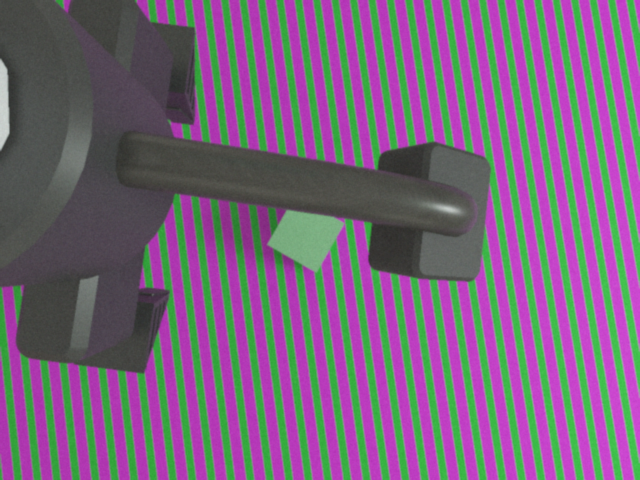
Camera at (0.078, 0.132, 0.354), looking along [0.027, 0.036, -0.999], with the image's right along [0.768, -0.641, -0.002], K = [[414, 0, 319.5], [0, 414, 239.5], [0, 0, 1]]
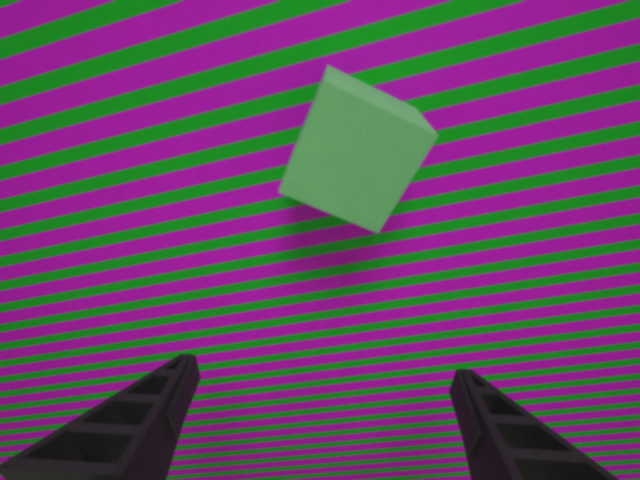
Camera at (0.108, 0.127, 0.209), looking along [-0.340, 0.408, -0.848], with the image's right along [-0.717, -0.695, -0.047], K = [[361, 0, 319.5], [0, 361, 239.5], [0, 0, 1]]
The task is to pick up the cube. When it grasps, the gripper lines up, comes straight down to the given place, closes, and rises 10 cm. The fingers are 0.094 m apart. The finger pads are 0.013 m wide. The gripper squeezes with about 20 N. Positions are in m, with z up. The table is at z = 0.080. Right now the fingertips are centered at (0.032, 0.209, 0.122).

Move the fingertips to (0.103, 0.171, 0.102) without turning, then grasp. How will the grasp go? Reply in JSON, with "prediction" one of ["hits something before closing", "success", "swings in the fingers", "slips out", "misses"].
{"prediction": "hits something before closing"}

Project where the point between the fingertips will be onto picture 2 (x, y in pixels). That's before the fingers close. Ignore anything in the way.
(248, 153)

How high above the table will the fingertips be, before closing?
0.022 m

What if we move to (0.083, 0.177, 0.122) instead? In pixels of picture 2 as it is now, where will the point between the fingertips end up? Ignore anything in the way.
(274, 236)

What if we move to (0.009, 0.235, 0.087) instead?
(322, 360)

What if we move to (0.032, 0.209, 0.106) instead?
(325, 340)

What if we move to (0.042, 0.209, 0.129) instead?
(301, 374)

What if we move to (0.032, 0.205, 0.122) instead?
(331, 368)

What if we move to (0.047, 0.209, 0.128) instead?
(292, 367)

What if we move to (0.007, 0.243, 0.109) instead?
(312, 407)
